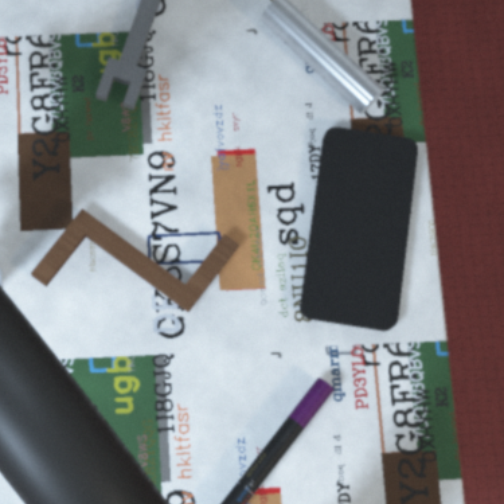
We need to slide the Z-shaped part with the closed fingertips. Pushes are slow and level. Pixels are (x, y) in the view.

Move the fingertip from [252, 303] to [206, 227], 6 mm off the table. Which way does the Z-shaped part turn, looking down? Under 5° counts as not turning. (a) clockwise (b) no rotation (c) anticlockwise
c
